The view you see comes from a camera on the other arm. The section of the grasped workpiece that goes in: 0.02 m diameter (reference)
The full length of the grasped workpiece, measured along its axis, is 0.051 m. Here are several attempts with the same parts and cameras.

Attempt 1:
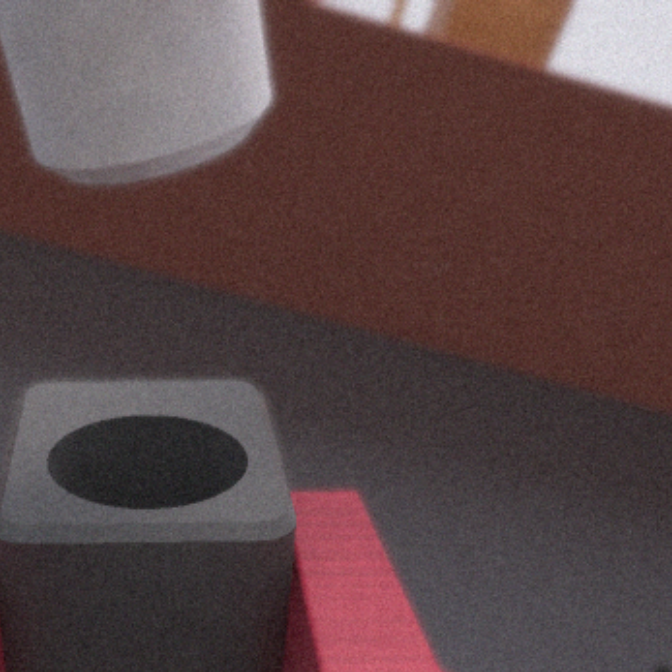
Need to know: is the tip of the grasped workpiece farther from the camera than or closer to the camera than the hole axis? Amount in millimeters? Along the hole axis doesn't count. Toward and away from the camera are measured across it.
1.6 mm closer

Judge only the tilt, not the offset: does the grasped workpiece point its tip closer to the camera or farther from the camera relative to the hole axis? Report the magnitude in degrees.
4 degrees farther

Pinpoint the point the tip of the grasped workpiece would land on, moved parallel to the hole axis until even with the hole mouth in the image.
(156, 465)

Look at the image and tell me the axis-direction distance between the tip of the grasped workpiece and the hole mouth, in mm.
29.9

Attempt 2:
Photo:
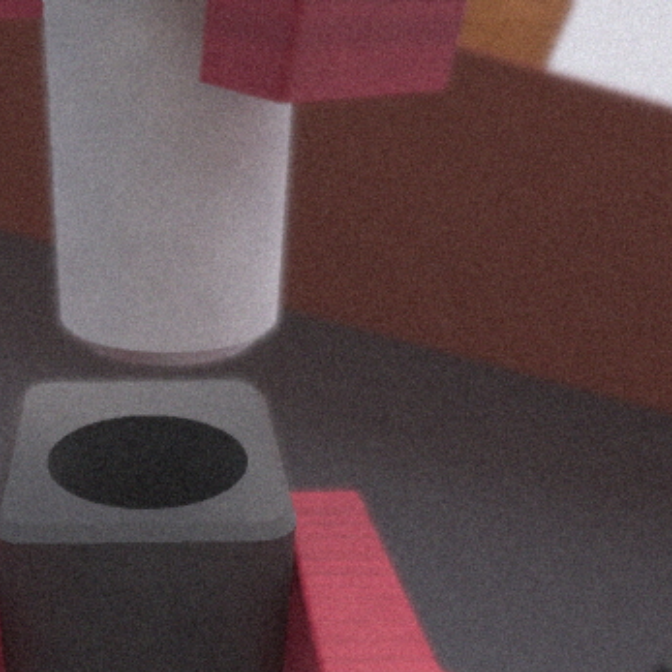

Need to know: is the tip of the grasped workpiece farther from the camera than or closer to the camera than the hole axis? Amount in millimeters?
1.0 mm closer

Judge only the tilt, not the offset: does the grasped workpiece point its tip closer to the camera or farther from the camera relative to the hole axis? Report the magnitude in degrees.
1 degree closer

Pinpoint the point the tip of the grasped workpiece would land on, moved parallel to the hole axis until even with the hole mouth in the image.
(167, 462)

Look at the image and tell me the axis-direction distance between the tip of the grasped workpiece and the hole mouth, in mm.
13.4

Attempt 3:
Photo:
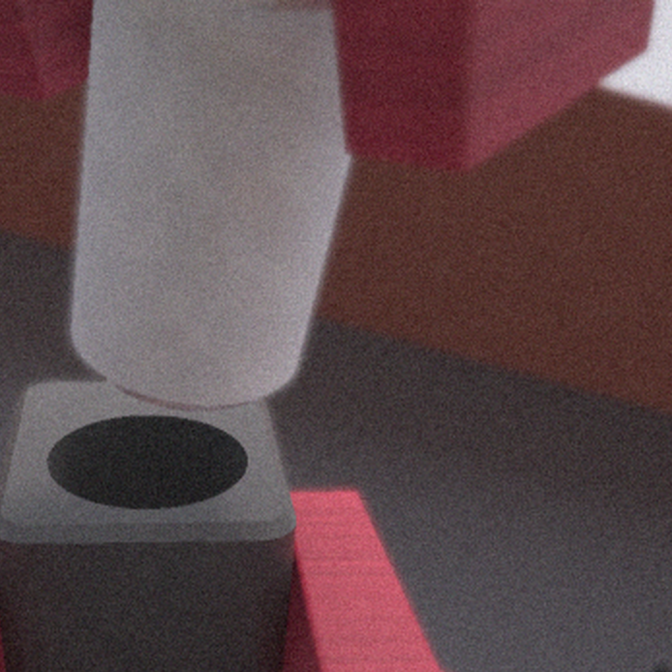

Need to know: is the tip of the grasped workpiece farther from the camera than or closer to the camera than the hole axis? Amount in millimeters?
7.1 mm closer

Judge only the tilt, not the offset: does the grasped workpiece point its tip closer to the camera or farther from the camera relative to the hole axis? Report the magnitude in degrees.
9 degrees farther

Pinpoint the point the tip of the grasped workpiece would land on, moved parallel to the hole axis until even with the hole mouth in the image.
(180, 492)

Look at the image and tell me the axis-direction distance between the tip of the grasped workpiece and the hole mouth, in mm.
13.5

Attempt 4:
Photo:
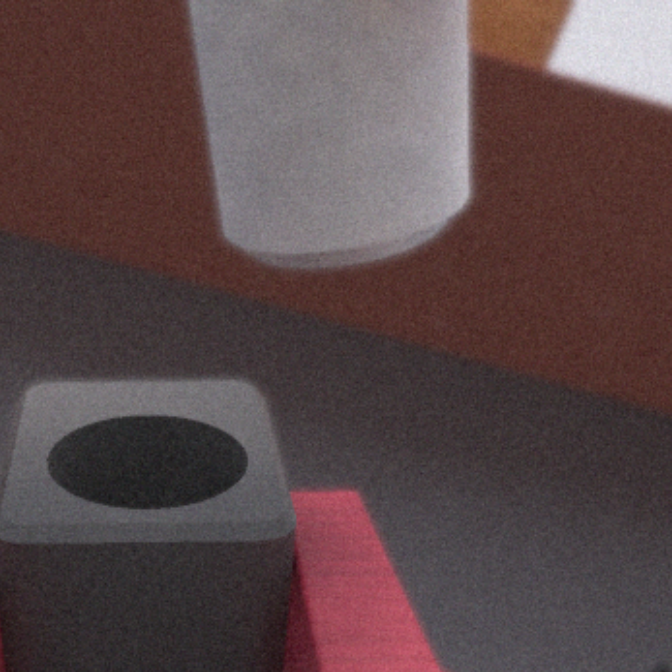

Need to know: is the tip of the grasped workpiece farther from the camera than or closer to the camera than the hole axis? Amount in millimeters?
3.6 mm closer

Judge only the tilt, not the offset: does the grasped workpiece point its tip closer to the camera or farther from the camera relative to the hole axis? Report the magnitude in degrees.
2 degrees farther

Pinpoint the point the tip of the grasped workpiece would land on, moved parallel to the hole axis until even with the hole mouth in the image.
(318, 481)

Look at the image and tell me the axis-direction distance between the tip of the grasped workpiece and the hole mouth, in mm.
23.7

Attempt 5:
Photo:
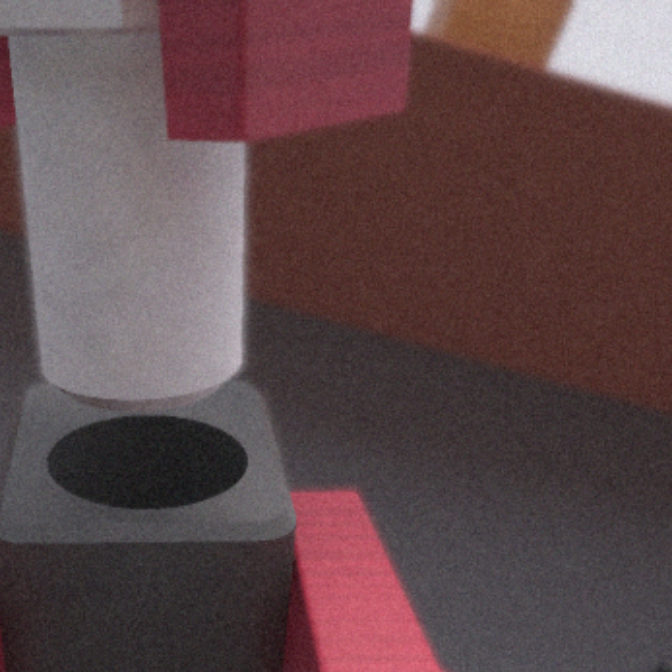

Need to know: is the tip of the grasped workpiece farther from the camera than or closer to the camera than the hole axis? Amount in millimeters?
3.3 mm farther

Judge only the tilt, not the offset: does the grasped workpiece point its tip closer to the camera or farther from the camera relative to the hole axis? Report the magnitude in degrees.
2 degrees closer

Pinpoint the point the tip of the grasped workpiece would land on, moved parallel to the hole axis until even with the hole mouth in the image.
(143, 443)

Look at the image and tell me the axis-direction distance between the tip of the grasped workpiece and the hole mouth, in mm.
7.1
